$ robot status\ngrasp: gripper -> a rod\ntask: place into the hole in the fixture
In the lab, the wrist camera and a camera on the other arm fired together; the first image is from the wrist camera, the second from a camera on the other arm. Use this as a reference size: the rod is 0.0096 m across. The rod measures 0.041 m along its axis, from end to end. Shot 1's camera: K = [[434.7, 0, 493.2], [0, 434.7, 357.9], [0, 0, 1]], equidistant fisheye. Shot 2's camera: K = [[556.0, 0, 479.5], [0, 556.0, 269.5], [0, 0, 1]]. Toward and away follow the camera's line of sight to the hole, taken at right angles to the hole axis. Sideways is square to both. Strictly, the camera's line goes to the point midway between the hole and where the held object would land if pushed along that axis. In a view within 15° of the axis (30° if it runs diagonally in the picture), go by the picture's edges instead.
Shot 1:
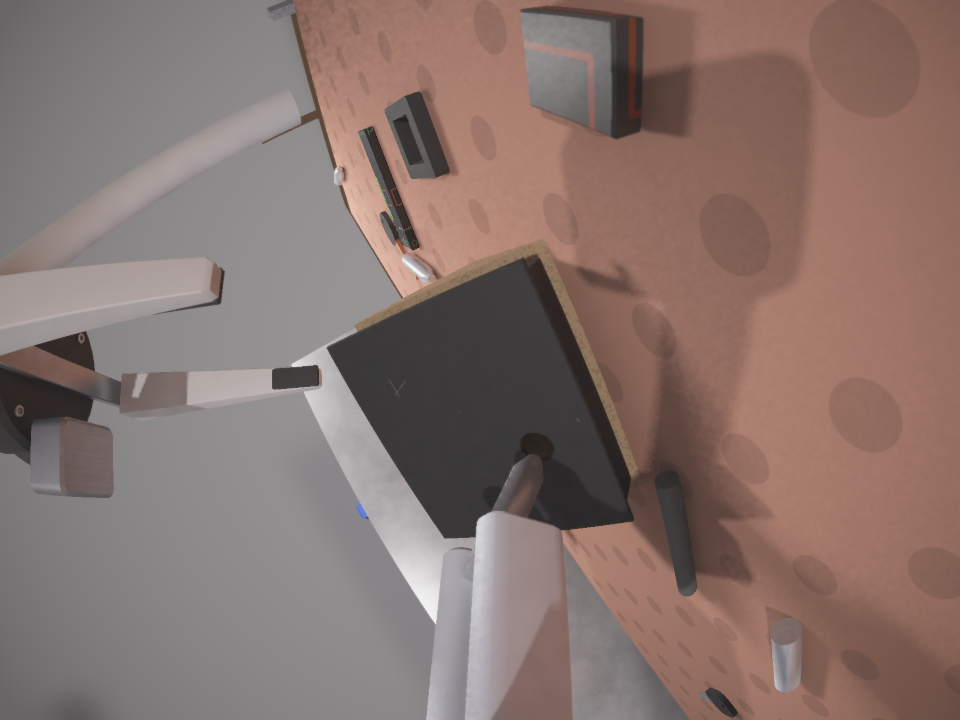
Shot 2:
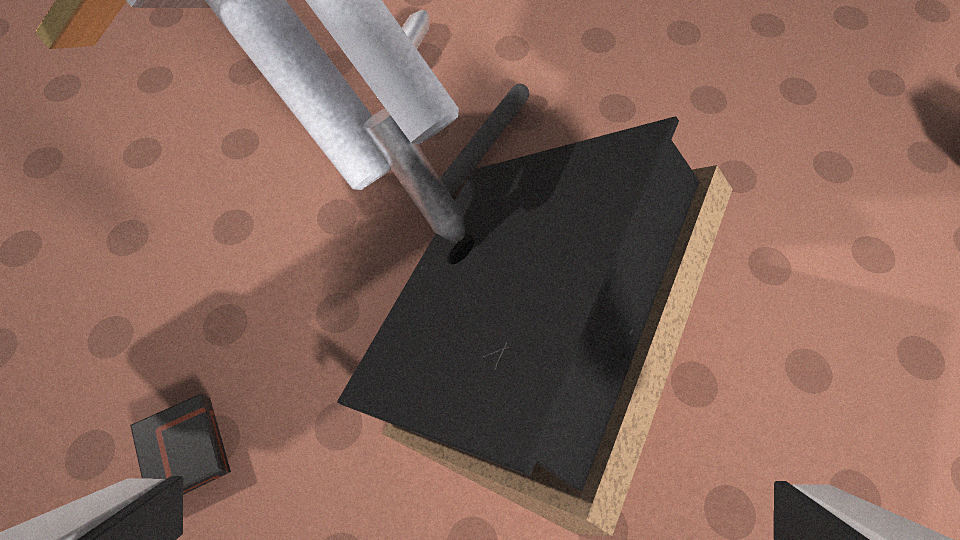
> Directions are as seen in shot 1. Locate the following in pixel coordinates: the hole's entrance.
(536,447)
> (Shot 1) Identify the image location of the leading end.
(534,459)
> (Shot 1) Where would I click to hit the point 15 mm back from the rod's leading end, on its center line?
(516,499)
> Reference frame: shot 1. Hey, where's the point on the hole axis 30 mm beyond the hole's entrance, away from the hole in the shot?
(503,517)
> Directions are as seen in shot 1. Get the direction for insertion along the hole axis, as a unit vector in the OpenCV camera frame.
[0.35, -0.42, 0.84]
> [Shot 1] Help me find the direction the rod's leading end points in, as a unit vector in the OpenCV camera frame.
[0.38, -0.60, 0.71]
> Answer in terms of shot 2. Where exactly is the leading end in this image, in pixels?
(458,237)
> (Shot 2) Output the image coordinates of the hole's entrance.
(460,249)
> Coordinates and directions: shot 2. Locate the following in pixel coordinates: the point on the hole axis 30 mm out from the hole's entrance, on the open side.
(386,182)
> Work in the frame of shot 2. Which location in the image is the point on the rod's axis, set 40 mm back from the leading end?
(380,120)
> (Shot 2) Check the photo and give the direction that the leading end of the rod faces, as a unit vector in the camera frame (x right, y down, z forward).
[0.46, 0.70, 0.54]
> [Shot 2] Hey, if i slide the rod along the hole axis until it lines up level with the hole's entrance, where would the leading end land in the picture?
(465,243)
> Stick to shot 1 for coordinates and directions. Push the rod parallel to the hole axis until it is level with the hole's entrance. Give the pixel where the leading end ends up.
(537,453)
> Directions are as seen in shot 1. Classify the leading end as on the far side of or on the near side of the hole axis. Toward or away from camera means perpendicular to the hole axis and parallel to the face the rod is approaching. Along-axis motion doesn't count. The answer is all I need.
far side
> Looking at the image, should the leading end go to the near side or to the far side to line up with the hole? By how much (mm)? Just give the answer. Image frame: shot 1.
near side, 2 mm
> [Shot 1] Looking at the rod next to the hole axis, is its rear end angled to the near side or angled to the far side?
far side
